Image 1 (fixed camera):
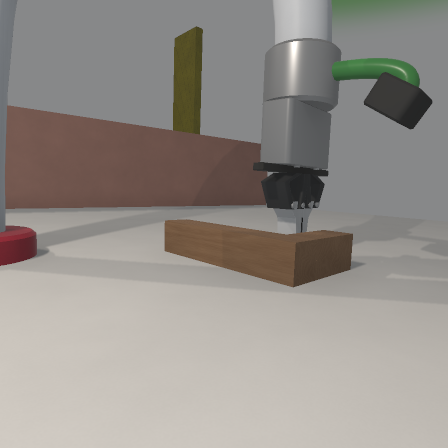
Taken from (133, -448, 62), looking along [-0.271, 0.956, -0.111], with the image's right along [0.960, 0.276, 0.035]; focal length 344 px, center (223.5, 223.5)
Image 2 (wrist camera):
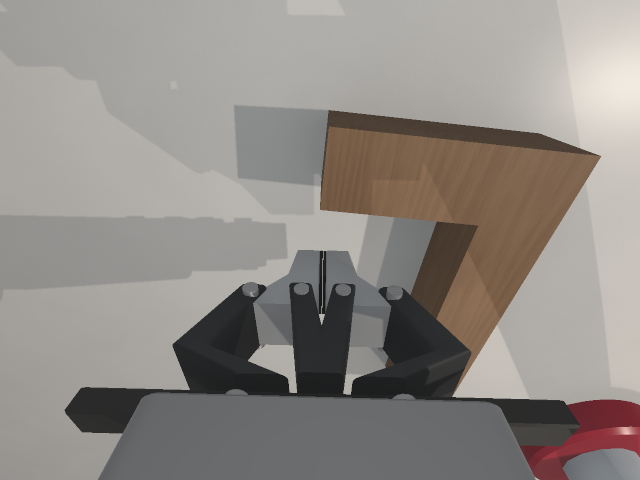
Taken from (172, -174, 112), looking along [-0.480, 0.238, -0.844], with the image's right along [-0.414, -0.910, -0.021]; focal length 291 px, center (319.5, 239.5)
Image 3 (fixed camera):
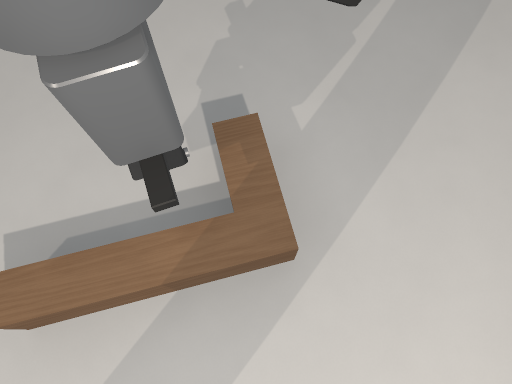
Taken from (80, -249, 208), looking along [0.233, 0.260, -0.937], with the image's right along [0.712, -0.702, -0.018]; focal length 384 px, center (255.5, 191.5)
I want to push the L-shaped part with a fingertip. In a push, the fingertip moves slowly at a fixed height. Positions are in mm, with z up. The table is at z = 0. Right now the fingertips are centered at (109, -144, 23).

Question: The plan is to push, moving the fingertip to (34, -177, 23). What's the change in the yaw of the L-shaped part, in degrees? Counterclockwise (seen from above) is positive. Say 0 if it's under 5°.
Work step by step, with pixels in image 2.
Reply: The push goes from (322, 270) to (448, 360).
In image 2, it goes mostly right.
The center of mass is at (441, 271). Projected to the push's height, it's at (448, 285).
The push's line passes below the center of mass.
Pushing right, below the center of mass, turns it counterclockwise.
Answer: 18

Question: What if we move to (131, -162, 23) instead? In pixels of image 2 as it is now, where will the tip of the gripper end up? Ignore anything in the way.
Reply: (345, 204)

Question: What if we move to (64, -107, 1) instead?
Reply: (296, 324)

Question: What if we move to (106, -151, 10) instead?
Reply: (341, 249)

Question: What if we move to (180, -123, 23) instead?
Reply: (154, 112)
